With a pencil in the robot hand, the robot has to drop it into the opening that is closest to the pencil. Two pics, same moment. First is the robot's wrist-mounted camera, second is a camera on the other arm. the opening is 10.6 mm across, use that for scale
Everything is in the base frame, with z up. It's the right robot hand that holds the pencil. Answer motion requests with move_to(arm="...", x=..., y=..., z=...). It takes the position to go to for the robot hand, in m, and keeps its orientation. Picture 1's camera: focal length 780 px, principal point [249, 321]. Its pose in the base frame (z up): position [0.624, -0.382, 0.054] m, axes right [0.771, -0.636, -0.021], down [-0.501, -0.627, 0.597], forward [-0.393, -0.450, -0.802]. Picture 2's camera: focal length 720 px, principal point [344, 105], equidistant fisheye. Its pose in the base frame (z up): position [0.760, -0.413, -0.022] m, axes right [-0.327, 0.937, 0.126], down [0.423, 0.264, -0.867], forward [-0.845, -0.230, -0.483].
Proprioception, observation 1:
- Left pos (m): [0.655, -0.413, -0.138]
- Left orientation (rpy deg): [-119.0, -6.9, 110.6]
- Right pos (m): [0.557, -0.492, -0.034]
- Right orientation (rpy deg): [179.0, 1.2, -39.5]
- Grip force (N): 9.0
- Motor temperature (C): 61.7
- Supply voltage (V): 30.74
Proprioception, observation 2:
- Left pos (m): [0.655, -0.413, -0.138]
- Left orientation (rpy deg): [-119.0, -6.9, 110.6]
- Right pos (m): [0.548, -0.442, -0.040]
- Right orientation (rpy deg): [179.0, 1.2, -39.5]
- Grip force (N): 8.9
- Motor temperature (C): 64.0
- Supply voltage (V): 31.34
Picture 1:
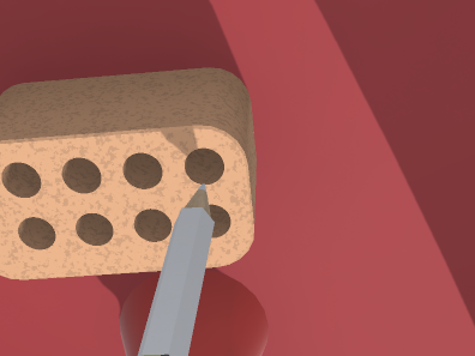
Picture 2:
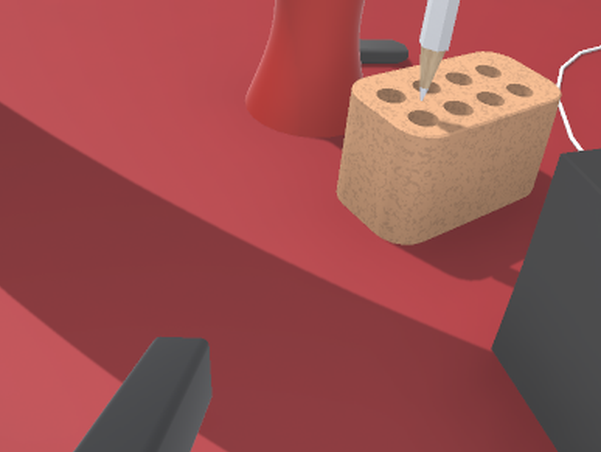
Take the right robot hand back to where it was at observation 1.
move_to(arm="right", x=0.557, y=-0.492, z=-0.034)
